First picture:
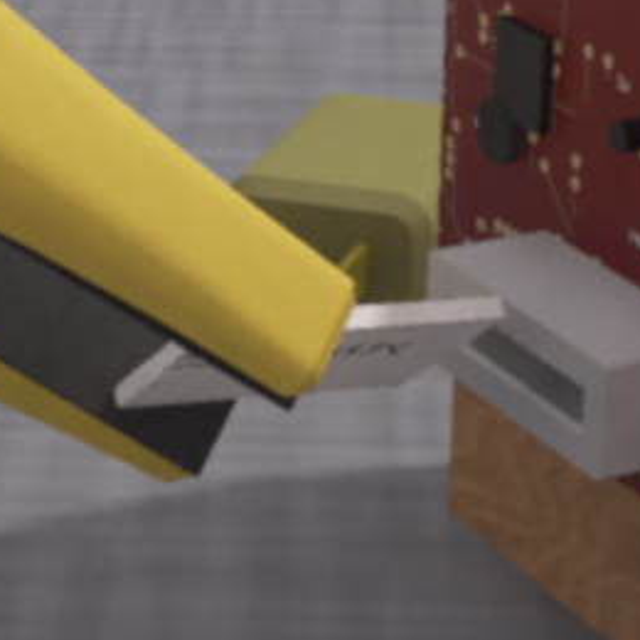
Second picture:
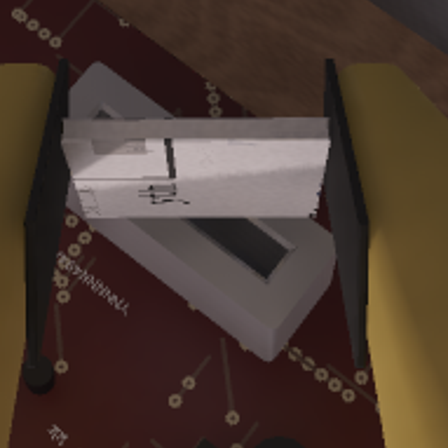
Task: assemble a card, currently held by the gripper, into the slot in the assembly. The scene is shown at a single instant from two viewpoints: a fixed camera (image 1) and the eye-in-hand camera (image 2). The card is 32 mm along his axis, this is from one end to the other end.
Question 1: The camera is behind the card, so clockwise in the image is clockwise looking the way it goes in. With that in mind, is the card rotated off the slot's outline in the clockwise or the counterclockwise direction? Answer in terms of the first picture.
It's rotated off in the counterclockwise direction.

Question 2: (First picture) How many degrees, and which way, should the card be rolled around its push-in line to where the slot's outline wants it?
38° clockwise.

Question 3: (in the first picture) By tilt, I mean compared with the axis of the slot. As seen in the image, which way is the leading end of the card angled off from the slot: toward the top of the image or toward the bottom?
bottom

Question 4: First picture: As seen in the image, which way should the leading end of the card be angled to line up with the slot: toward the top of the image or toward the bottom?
top

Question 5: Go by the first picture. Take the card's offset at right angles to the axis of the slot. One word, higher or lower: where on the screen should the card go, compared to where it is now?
lower

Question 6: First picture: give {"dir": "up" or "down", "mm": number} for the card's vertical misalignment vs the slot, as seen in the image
{"dir": "up", "mm": 3.0}

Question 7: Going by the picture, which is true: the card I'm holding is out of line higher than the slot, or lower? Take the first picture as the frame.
higher

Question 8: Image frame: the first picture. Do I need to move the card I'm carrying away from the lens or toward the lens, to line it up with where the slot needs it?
I need to move it toward the lens.
